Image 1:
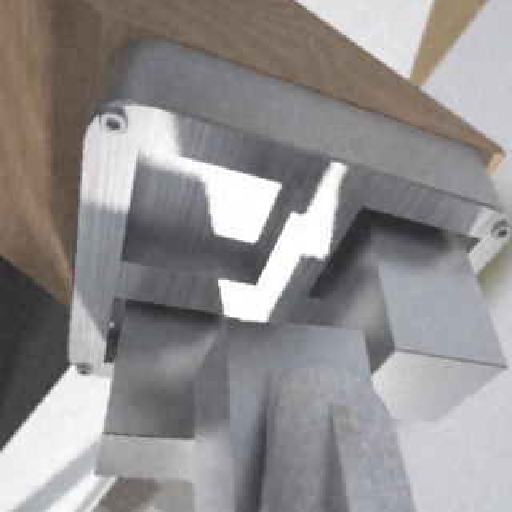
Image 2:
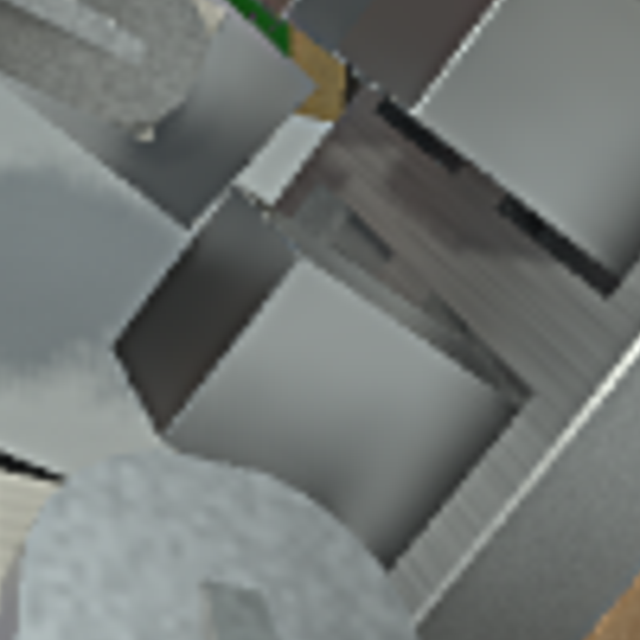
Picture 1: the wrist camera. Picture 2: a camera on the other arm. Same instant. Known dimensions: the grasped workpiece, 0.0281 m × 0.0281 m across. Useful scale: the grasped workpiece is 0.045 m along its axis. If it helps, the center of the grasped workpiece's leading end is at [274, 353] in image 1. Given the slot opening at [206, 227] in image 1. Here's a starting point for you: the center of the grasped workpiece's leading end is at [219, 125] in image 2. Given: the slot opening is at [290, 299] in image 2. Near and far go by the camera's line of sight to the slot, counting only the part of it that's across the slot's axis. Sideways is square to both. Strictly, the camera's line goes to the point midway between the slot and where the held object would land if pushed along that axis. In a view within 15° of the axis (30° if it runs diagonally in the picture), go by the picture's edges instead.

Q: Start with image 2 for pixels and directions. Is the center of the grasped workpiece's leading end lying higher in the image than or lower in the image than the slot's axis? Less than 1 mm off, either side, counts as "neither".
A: higher

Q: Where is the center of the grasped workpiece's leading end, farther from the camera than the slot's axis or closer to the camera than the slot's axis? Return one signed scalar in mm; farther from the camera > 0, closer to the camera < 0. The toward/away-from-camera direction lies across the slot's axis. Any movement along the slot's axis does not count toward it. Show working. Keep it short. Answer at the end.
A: Image 2: leading end at [219, 125], slot at [290, 299]
Image 1: leading end at [274, 353], slot at [206, 227]
Let g be the gap along the axis, d the offset away from image 2's camera, and s the offset downward in image 2
s ≈ -16.0 mm
In image 2 it looks 23.4 mm out along the axis: 0.88 g + 0.47 d + 0.02 s = 23.4
In image 1 it looks 25.2 mm out along the axis: 0.69 g - 0.72 d - 0.05 s = 25.2
Solving: g = 29.8 mm, d = -5.3 mm
Answer: -5.3

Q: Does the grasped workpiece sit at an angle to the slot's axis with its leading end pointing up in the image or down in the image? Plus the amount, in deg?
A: down, 4 deg

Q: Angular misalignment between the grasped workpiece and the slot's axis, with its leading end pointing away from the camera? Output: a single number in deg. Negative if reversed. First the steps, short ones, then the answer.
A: If it were straight, the grasped workpiece would be seen about 67° from end-on
It's seen about 60° from end-on
Its rear end leans 67 - 60 = 7° closer to the camera, so its leading end points farther from the camera
Answer: 7
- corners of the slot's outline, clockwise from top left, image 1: [138, 146], [303, 190], [256, 286], [119, 260]
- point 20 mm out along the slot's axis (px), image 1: [202, 294]
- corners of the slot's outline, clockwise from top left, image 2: [320, 180], [395, 253], [256, 430], [197, 340]
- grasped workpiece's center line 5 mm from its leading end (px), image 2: [197, 106]
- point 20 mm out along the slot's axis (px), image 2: [196, 236]
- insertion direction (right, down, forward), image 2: [0.77, 0.49, 0.41]
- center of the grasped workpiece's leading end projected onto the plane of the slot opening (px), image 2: [360, 226]
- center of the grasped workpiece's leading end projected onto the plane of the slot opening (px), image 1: [269, 252]
